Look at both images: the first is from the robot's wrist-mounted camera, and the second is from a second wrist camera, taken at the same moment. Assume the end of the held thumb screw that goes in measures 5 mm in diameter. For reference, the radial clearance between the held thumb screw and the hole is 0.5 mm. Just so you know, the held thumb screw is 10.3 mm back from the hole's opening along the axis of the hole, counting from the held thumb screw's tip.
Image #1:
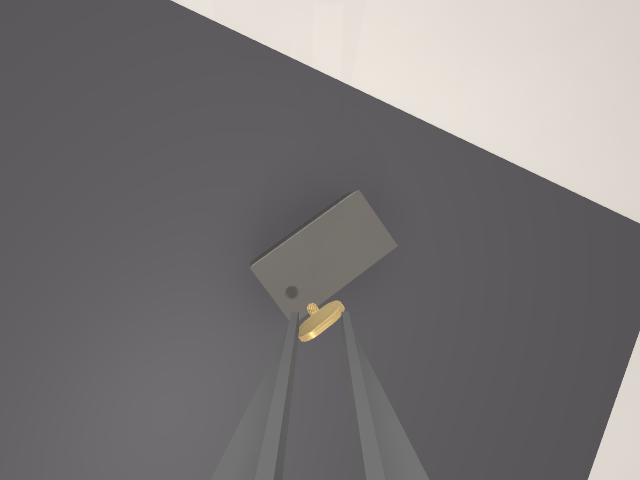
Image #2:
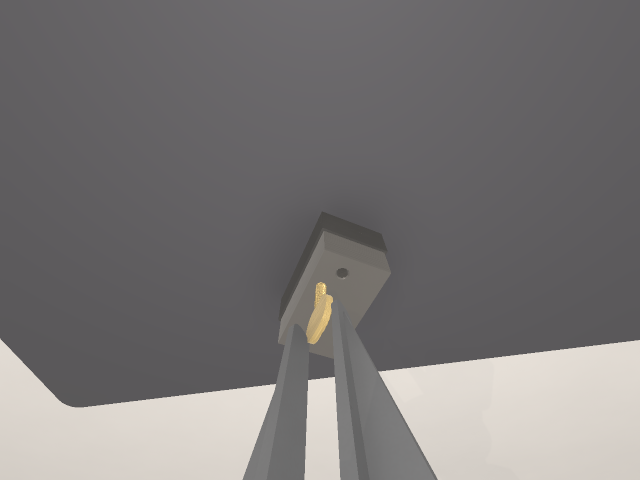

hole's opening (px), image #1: [292, 292]
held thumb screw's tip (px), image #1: [312, 308]
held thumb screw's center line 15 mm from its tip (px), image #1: [317, 316]
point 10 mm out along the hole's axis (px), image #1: [293, 296]
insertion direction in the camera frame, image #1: [-0.14, -0.02, 0.99]
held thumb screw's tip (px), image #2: [321, 286]
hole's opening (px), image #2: [342, 273]
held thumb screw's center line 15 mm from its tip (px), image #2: [319, 308]
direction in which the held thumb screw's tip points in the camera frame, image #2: [0.04, -0.51, 0.86]
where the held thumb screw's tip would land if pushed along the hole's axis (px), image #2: [320, 273]
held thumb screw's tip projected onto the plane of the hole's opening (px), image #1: [309, 303]
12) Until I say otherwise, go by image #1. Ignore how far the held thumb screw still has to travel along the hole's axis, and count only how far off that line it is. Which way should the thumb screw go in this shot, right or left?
It should go left.
